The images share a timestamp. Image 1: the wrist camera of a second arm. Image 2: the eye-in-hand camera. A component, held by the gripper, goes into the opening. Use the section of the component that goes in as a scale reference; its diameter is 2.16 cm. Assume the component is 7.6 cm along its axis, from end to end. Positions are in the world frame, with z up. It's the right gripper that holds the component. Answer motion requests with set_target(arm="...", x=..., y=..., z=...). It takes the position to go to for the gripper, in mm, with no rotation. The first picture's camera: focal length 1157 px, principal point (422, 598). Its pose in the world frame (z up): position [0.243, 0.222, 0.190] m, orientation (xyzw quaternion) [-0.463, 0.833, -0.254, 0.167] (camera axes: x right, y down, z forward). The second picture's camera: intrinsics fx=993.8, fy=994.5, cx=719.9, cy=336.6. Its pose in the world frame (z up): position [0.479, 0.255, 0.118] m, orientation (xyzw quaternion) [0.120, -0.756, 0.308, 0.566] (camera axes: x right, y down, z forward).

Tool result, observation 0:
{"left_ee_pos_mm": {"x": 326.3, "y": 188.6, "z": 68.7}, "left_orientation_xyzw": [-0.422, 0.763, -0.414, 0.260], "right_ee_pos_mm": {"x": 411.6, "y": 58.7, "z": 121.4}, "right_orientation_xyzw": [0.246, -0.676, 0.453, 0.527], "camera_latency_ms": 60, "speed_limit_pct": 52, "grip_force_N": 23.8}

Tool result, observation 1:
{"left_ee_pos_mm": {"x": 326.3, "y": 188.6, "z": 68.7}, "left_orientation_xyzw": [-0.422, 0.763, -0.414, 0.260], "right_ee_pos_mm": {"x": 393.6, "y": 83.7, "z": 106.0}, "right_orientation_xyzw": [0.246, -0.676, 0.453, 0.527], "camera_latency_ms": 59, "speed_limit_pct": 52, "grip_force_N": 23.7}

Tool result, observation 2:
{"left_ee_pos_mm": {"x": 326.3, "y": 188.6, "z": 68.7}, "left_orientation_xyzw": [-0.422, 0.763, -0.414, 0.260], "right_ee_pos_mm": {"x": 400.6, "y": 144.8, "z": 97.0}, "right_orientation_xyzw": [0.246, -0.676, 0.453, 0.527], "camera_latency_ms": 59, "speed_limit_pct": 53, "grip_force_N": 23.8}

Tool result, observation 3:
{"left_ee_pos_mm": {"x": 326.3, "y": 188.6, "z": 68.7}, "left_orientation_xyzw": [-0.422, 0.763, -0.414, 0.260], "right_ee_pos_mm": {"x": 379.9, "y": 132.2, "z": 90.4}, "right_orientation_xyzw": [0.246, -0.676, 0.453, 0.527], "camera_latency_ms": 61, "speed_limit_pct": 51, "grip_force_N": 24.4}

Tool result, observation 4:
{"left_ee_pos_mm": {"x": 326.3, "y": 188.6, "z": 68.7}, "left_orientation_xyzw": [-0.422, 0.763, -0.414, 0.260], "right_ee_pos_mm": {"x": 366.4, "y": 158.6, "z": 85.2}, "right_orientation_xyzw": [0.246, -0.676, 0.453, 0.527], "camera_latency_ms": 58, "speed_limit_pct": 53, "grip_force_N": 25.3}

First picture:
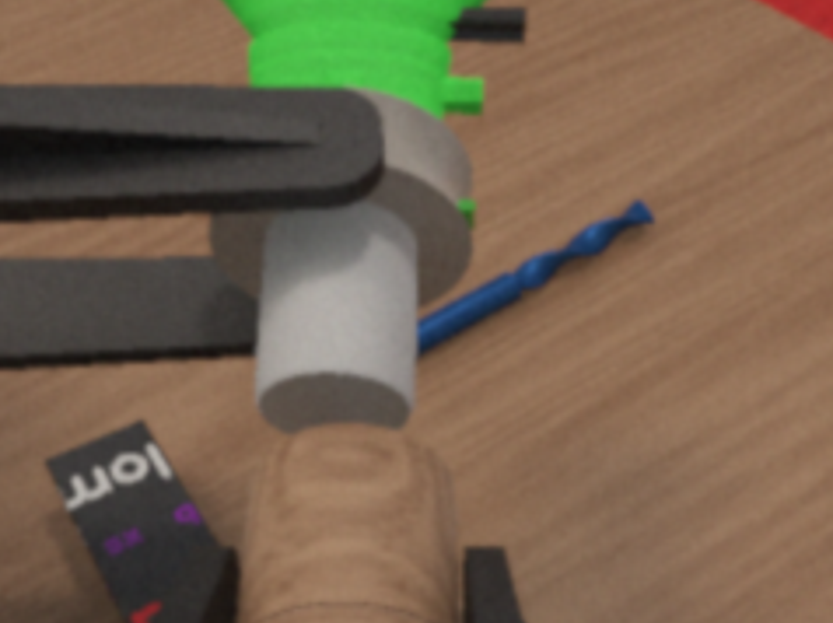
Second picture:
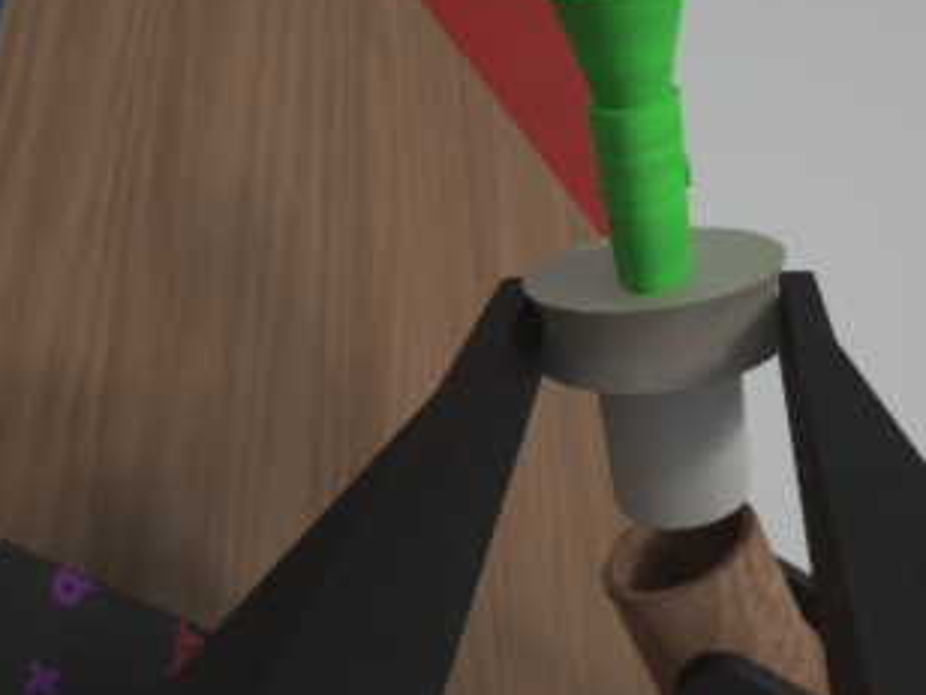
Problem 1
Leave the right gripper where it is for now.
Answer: set_target(arm="right", x=366.4, y=158.6, z=85.2)

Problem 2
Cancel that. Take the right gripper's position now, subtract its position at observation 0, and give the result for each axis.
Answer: {"x": -45.2, "y": 99.9, "z": -36.2}

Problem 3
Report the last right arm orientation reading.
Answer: [0.246, -0.676, 0.453, 0.527]

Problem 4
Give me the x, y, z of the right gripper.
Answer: {"x": 366.4, "y": 158.6, "z": 85.2}
